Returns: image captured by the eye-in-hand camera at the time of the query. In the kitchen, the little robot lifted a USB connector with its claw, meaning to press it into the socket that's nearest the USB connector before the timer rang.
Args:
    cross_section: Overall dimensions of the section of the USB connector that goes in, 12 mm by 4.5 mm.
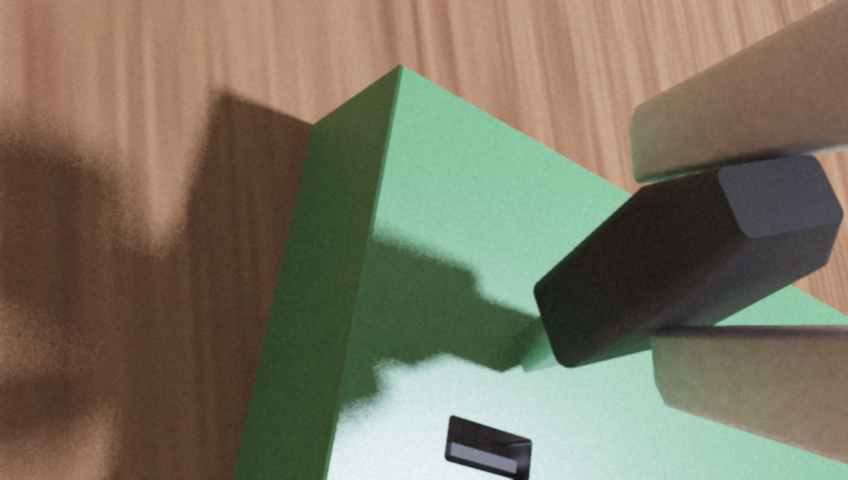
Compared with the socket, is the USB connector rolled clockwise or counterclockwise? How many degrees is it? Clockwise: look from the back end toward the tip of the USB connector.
24° counterclockwise
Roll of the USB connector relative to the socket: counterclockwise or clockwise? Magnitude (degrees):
24° counterclockwise
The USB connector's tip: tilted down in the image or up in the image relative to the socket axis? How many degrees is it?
10° down
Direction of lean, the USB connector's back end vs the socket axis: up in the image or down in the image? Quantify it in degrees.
10° up
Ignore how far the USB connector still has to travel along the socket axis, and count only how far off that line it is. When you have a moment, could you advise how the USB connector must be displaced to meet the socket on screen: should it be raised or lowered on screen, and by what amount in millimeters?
Lowered, 10.5 mm
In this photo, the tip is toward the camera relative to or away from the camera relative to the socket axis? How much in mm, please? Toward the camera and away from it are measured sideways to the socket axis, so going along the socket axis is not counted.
10.4 mm away
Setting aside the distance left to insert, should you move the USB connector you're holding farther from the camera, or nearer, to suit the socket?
Nearer
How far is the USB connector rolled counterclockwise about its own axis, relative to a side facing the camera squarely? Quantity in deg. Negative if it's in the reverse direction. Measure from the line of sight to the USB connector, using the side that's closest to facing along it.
-19
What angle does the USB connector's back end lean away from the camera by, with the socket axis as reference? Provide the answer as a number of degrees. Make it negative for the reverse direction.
-20
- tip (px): (562, 345)
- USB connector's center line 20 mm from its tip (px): (647, 286)
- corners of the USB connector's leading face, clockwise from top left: (511, 336), (599, 317), (612, 352), (523, 374)
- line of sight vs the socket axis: 41°
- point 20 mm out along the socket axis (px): (632, 439)
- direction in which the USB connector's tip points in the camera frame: [-0.26, 0.39, 0.88]
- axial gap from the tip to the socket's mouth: 3.6 mm
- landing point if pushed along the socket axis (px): (540, 349)
